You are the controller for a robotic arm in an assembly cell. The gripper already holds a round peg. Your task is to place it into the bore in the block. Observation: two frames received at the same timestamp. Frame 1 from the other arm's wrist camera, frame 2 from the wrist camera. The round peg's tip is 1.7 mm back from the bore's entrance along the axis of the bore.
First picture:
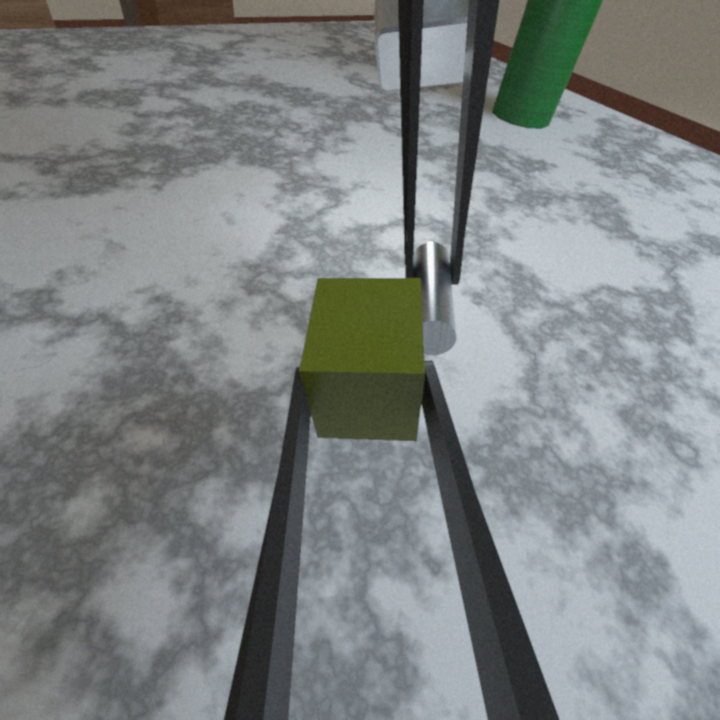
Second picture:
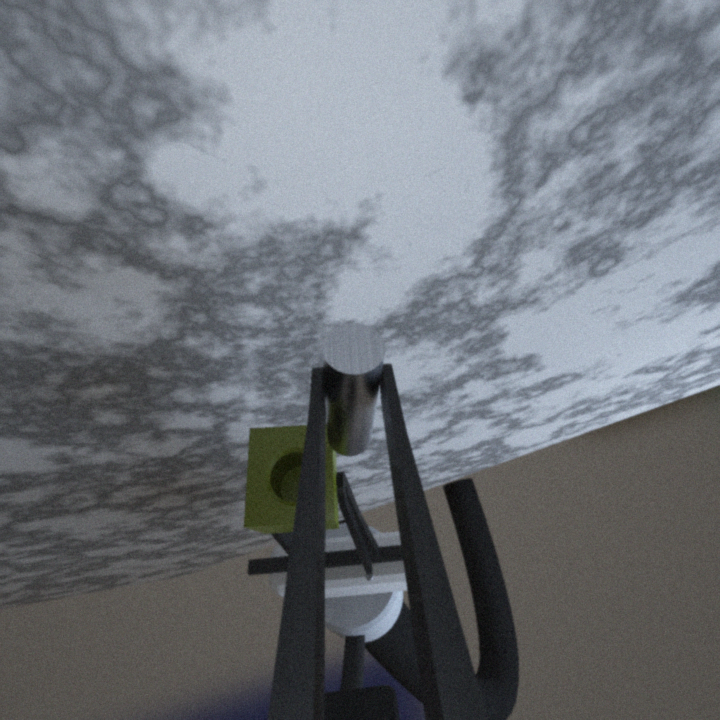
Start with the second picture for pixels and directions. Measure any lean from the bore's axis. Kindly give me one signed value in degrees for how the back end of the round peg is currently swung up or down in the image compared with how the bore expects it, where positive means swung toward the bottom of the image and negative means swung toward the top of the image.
-7°
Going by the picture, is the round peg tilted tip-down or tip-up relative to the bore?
tip-down
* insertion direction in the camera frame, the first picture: [-0.06, 0.78, -0.63]
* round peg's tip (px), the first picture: (433, 338)
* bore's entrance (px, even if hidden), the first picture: (374, 315)
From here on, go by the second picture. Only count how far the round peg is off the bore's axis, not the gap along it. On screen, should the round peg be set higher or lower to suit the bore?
lower
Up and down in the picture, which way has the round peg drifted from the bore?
Up
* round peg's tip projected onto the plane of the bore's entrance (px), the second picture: (349, 436)
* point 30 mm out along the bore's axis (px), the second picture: (279, 455)
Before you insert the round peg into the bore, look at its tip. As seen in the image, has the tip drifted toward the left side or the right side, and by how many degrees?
The left side, 2 degrees
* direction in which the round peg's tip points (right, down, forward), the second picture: [-0.04, 0.56, 0.83]
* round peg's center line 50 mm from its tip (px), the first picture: (430, 264)
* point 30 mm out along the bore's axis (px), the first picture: (377, 258)
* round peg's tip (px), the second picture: (349, 435)
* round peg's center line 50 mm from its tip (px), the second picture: (353, 358)
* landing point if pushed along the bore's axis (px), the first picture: (433, 342)
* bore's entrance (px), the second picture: (294, 475)
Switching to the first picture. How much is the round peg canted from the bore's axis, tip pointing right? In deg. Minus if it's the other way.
-2
